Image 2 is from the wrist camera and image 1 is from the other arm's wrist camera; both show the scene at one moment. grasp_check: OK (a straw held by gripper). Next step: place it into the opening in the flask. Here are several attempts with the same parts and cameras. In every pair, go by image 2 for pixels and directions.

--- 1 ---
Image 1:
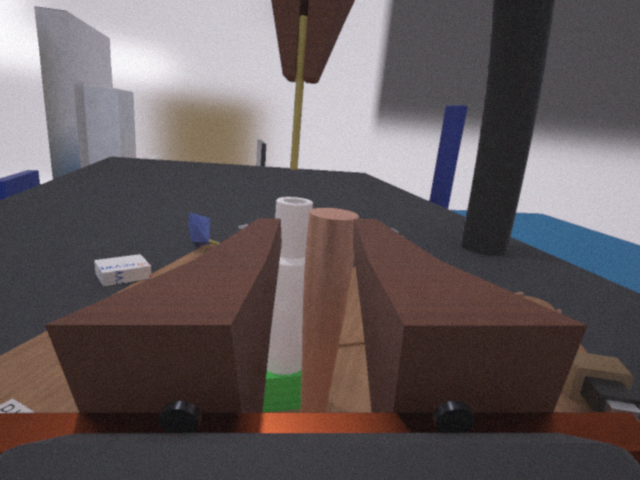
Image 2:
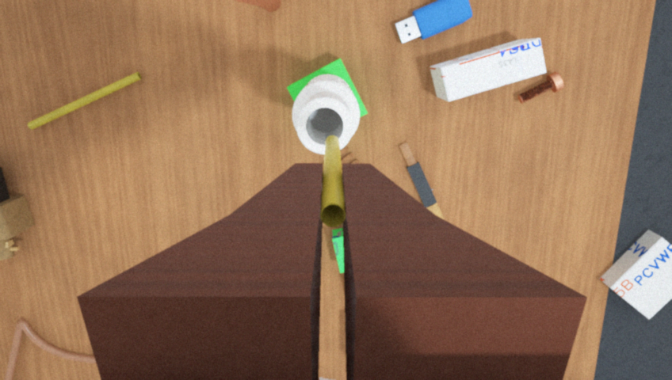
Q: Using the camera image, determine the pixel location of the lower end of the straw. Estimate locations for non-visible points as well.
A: [332, 142]

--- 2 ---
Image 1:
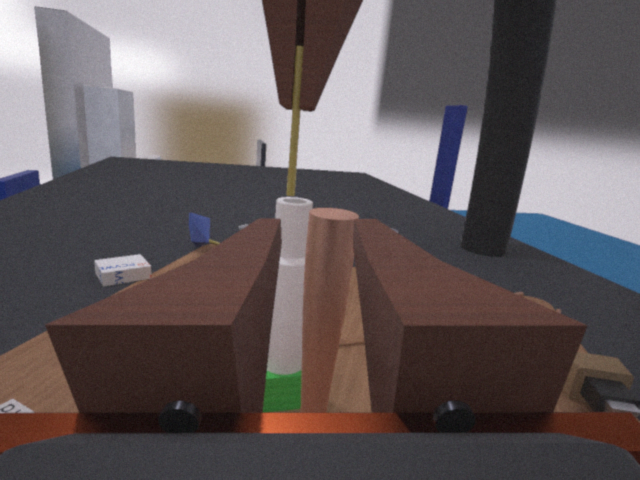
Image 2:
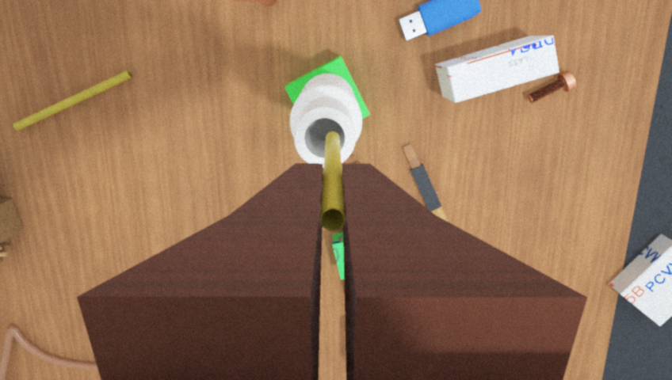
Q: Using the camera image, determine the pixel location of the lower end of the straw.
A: [332, 138]

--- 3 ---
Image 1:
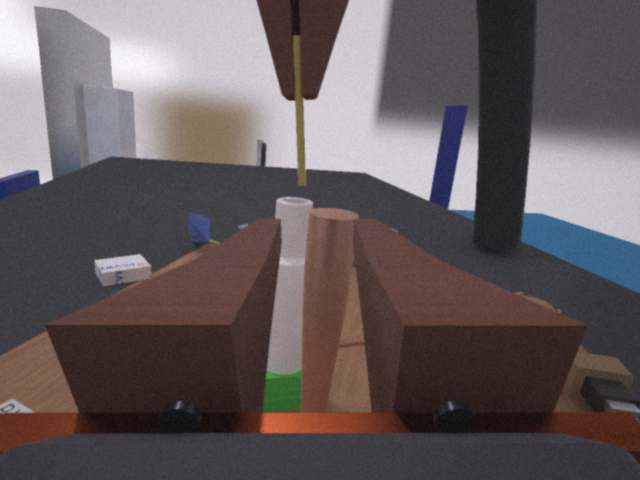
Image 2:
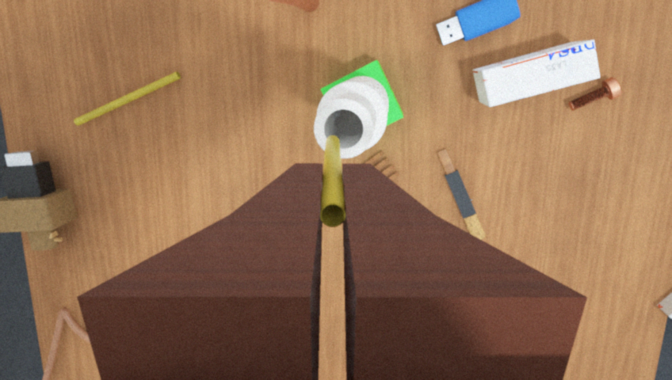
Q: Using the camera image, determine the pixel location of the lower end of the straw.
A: [332, 142]

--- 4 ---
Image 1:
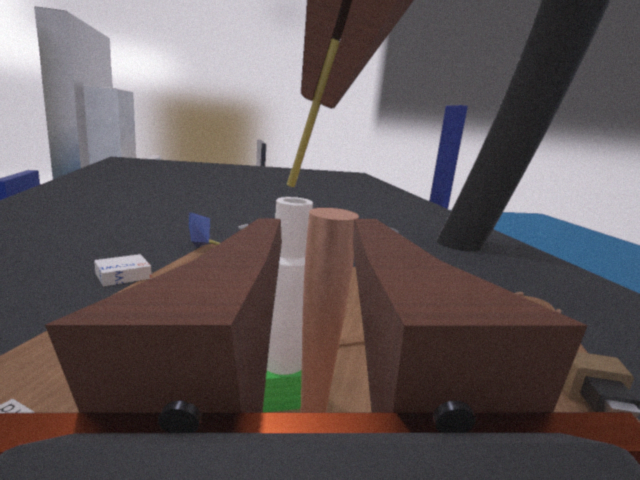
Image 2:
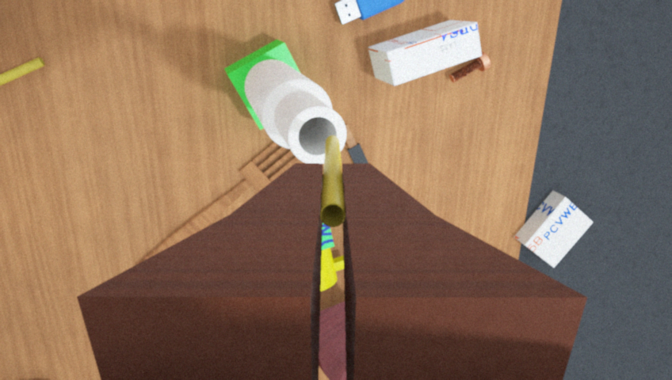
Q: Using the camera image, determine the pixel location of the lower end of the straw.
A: [332, 142]
